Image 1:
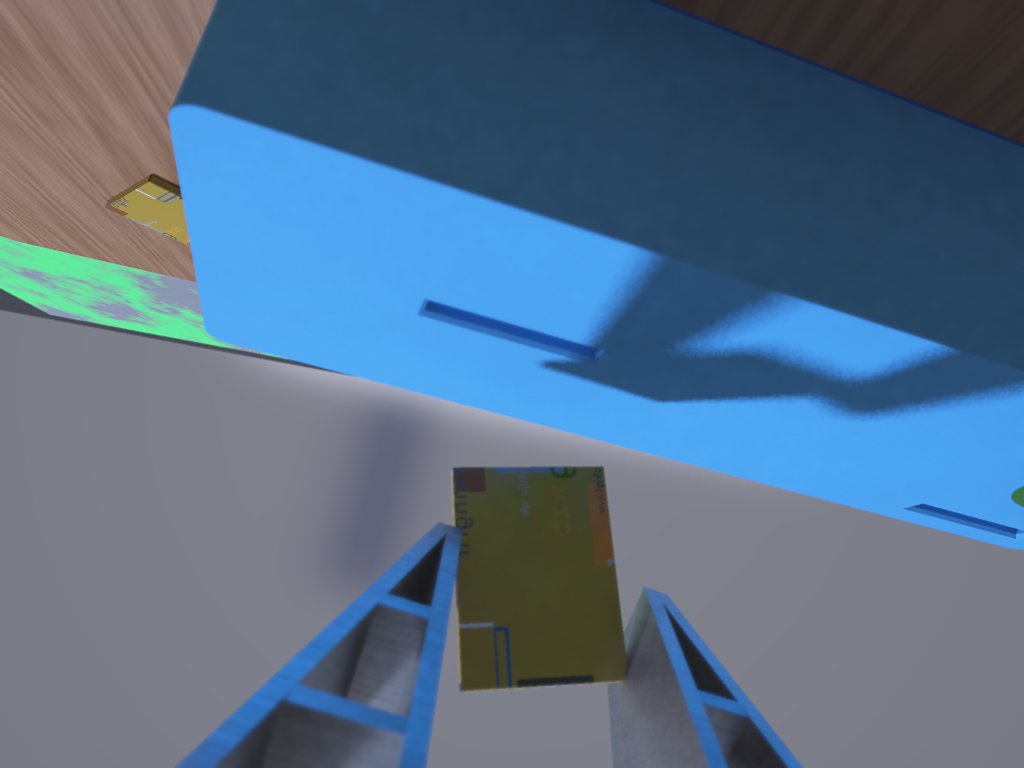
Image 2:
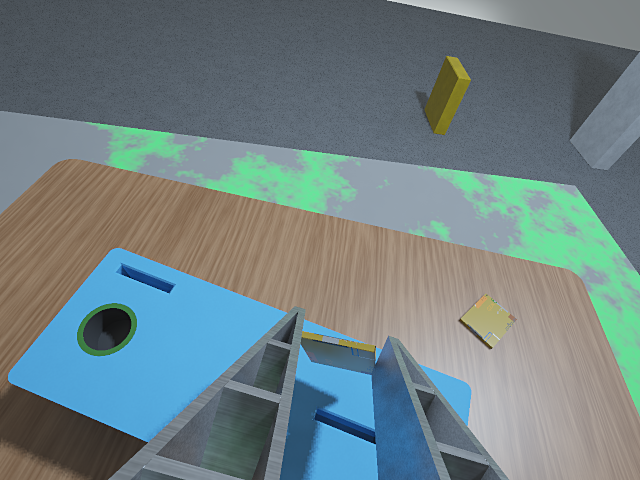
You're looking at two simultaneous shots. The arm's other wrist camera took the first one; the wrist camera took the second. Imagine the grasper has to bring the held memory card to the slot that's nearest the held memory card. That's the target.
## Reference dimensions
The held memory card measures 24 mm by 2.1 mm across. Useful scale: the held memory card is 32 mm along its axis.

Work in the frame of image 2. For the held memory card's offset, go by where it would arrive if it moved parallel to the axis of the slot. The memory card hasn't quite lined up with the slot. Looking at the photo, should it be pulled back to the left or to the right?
It should be pulled back to the right.

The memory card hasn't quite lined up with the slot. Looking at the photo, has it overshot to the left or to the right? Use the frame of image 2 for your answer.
It has overshot to the left.

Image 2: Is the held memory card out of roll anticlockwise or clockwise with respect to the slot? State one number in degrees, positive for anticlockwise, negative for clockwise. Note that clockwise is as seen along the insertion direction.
6

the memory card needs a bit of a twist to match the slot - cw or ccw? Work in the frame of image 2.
cw

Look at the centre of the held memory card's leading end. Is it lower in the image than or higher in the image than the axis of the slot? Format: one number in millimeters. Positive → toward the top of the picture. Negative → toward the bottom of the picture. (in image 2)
18.9

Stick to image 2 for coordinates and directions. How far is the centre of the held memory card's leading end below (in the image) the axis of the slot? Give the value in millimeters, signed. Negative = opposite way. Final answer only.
-18.9

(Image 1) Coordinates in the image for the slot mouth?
(513, 333)

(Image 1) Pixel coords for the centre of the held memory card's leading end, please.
(528, 468)

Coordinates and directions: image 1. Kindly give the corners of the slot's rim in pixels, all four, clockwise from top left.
(428, 302), (603, 352), (593, 362), (422, 314)

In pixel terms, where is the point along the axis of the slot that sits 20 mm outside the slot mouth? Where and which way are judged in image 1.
(488, 467)

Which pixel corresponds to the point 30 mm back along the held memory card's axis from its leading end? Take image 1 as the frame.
(544, 671)

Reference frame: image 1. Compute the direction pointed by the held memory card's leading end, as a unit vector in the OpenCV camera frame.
[-0.07, -0.91, 0.40]

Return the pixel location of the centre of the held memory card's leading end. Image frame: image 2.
(343, 366)

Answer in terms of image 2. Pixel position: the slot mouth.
(348, 426)

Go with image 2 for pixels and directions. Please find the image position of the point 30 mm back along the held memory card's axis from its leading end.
(335, 342)

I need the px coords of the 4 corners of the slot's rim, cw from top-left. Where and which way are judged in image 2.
(317, 408), (381, 434), (379, 445), (314, 419)

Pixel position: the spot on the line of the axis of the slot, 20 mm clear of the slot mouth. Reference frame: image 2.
(358, 420)

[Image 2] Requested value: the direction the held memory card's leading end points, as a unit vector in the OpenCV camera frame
[0.11, 0.52, 0.85]

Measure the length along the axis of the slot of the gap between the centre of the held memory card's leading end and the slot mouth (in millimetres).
13.7 mm

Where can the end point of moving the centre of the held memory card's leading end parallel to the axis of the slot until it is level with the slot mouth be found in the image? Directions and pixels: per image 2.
(337, 374)

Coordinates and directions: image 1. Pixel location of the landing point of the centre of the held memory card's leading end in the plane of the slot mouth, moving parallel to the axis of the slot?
(541, 388)

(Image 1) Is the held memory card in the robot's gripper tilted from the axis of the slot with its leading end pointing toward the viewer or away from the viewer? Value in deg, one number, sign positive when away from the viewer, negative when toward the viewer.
2

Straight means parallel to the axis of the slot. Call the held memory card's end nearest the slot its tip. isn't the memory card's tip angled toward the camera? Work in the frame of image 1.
no
